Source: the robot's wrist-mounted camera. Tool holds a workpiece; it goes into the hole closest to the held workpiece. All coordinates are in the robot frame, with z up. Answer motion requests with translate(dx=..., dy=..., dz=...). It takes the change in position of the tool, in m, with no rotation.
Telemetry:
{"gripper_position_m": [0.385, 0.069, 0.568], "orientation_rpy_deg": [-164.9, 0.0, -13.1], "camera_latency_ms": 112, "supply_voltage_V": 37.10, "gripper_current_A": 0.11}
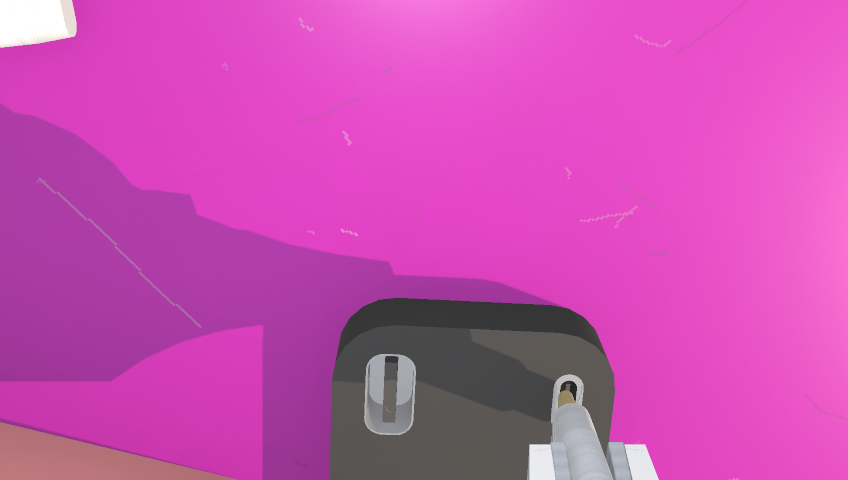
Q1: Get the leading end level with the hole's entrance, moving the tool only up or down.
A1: translate(dx=0.000, dy=0.000, dz=-0.002)
